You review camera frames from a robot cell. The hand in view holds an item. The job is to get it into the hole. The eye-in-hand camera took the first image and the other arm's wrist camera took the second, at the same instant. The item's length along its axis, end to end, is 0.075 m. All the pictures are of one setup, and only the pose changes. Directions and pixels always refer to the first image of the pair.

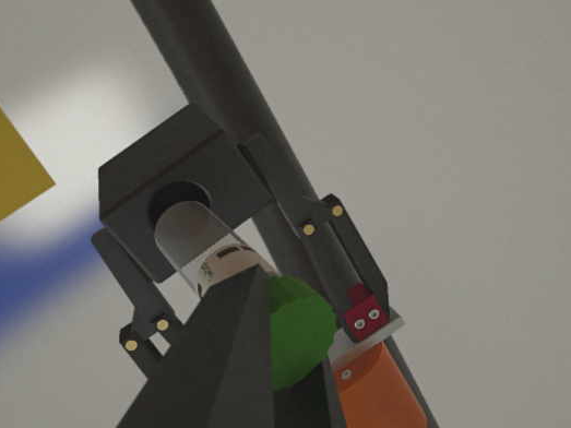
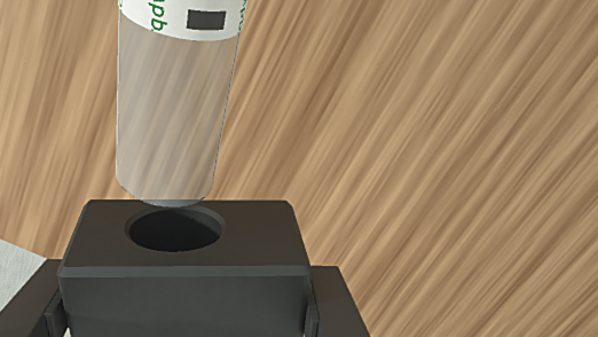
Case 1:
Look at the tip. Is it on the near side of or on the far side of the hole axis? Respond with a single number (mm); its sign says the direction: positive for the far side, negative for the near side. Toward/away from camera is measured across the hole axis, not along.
+1.7
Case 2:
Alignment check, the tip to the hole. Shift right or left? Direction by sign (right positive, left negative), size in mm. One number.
+1.4
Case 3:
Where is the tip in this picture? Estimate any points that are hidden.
(183, 228)
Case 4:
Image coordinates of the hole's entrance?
(180, 211)
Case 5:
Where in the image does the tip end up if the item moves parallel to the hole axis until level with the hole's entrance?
(178, 216)
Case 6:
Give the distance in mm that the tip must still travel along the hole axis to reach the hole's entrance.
12.9 mm

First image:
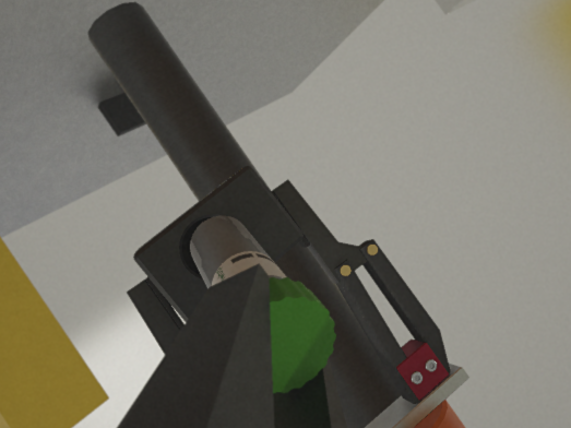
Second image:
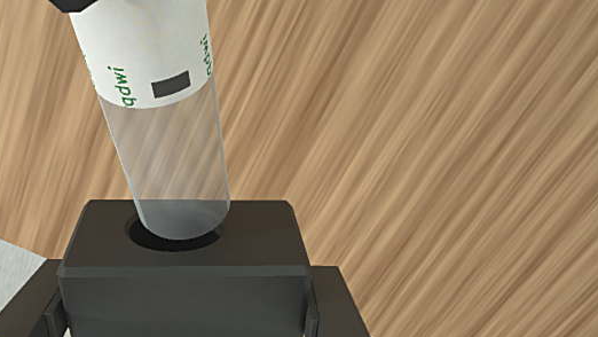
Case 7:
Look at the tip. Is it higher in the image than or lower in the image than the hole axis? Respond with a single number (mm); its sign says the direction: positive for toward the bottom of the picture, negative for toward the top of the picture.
-1.7
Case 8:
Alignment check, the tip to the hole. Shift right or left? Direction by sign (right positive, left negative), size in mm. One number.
-1.9
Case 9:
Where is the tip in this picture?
(219, 243)
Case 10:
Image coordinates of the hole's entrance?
(212, 247)
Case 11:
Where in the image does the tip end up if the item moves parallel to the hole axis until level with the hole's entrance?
(217, 242)
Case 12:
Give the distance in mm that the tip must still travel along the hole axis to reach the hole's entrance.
5.3 mm

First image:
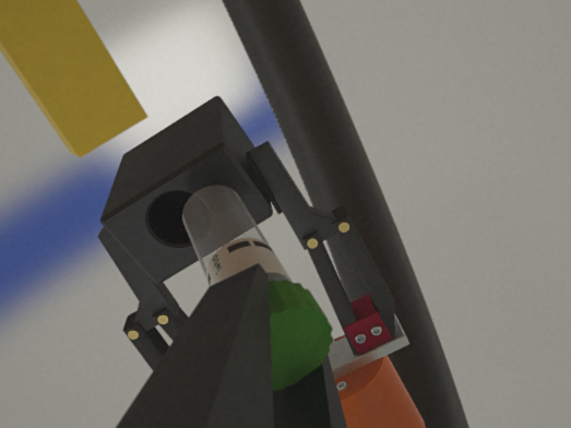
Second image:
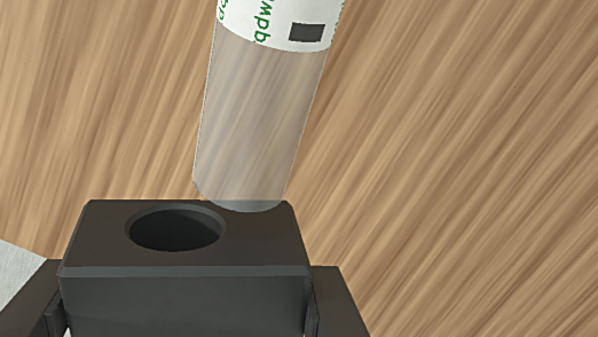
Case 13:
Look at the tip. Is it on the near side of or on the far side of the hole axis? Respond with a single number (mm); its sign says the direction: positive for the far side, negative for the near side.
-9.2
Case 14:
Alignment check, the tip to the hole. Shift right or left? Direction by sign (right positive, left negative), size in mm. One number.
-12.4
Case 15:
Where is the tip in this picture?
(212, 211)
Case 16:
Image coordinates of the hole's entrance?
(178, 219)
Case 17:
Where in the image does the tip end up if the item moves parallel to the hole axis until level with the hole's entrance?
(211, 198)
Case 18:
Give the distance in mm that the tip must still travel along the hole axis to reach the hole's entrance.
10.7 mm

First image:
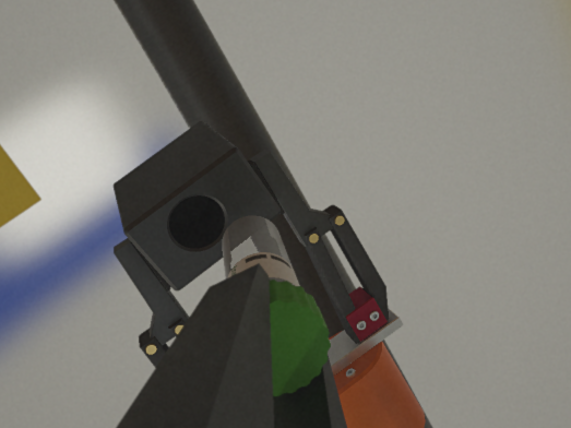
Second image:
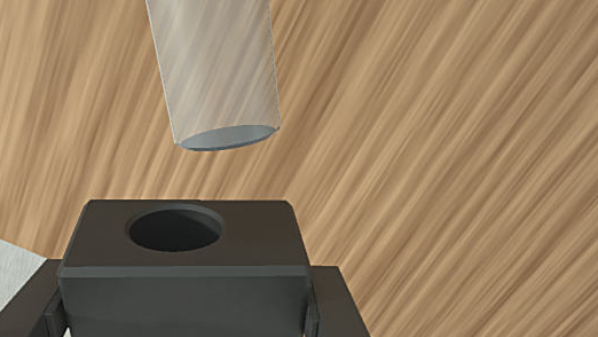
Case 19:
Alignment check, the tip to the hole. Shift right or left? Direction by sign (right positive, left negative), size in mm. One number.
-15.5
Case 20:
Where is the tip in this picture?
(251, 242)
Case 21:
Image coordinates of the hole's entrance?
(198, 223)
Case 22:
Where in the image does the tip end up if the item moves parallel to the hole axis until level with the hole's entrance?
(234, 220)
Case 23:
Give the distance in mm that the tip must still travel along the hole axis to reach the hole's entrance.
25.7 mm

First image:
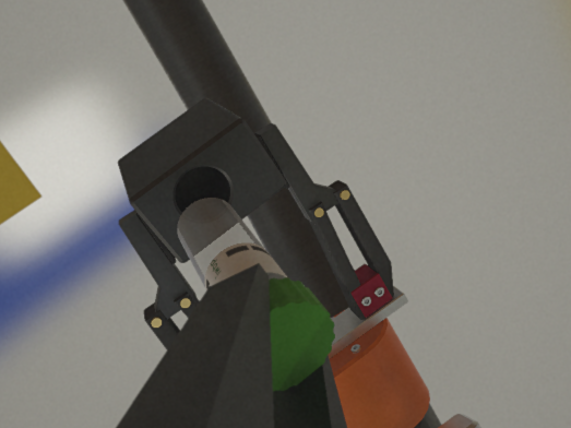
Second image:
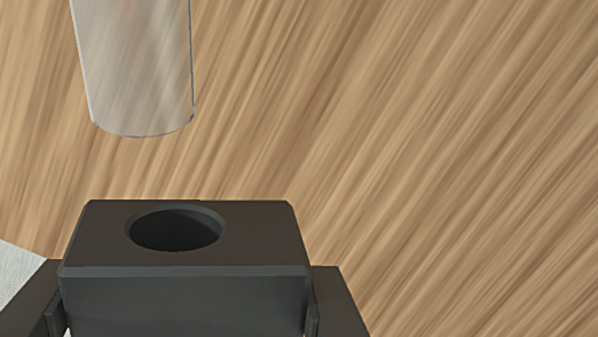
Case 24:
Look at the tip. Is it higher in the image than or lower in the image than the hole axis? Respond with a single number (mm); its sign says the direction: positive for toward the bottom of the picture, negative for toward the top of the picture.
+3.2
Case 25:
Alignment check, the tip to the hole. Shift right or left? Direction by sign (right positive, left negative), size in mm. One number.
+4.8
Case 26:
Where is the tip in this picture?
(206, 224)
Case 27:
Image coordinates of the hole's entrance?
(203, 194)
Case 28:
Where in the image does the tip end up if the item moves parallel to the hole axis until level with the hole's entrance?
(192, 202)
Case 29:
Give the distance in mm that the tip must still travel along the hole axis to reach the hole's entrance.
27.1 mm
